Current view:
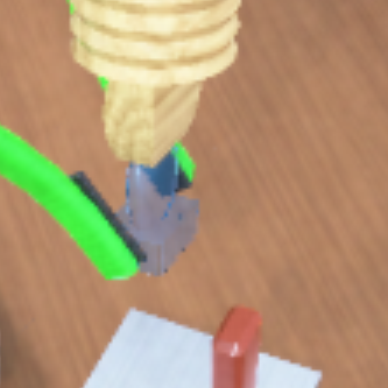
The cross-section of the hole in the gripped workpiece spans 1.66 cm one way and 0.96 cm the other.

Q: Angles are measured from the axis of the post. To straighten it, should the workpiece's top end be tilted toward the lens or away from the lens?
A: Toward the lens, 14 degrees.
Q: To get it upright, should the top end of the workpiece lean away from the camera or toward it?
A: toward
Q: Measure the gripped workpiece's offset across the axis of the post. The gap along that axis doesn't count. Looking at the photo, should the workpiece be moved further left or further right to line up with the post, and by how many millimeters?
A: Further right, 21.6 mm
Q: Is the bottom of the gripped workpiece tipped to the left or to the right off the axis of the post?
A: left
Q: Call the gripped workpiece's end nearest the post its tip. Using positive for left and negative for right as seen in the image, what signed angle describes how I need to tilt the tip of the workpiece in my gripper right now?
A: -3°
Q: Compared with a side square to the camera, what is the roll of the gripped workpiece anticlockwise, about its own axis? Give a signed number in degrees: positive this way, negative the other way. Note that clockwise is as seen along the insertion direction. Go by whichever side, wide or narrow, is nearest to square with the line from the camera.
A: -24
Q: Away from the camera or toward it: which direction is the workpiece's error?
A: Away from the camera.
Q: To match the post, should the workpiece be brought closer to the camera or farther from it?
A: Closer
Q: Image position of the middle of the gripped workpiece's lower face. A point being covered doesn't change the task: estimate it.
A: (150, 246)
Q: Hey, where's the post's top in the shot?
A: (236, 325)
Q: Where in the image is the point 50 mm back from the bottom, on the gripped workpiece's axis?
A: (155, 32)
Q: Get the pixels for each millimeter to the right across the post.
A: 3.9
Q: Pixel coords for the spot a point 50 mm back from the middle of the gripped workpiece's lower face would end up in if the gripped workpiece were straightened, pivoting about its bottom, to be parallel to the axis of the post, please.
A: (139, 64)
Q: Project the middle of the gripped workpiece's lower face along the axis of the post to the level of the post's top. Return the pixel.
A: (153, 286)
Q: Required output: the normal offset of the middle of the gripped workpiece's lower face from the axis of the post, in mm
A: 25.3 mm
